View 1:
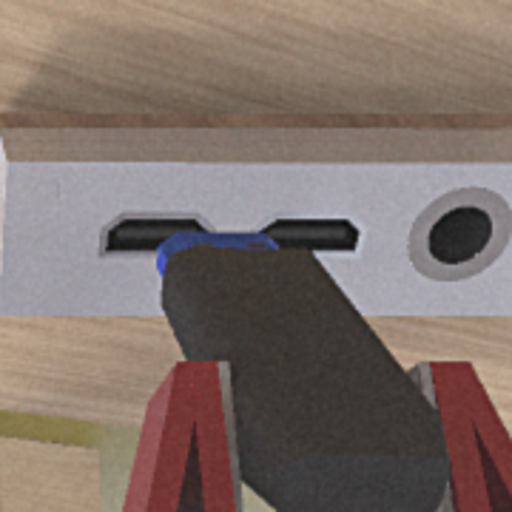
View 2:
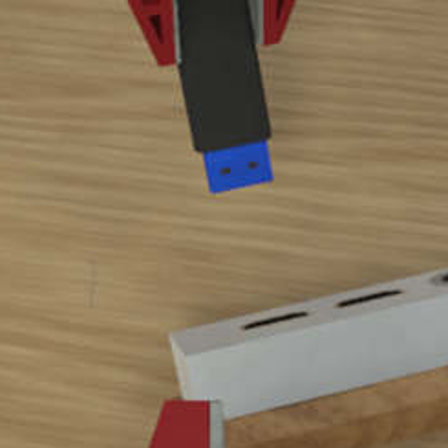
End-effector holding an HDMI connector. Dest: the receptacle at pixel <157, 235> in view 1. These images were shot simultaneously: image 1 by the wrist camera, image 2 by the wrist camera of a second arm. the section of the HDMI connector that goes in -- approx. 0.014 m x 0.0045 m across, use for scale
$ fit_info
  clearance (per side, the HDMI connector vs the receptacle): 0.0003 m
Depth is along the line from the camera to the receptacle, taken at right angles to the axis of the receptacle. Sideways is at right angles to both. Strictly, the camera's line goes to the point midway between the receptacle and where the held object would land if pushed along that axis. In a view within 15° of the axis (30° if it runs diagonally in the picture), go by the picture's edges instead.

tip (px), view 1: (217, 248)
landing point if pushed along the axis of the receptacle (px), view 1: (167, 165)
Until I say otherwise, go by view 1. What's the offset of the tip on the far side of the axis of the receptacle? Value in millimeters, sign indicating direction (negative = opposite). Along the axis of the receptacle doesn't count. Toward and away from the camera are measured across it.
-8.7
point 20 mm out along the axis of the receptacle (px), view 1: (188, 295)
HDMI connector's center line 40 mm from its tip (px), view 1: (328, 431)
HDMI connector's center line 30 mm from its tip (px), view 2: (214, 45)
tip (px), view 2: (241, 186)
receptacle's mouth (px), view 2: (274, 320)
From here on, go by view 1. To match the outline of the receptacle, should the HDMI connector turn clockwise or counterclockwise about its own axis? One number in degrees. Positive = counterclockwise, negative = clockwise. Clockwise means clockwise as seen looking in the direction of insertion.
0
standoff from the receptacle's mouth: 28.5 mm
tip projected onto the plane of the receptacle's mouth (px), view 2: (264, 311)
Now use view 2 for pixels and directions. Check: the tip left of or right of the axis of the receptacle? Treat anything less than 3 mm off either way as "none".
none
